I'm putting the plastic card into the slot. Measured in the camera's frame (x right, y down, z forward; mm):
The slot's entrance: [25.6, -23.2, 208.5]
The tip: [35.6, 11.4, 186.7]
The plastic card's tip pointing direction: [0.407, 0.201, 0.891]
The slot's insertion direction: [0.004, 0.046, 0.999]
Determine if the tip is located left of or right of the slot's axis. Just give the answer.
right
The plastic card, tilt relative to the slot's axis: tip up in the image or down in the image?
down
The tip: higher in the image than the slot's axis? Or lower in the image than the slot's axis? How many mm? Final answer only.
36 mm lower
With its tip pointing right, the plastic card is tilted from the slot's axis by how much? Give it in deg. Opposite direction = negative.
24
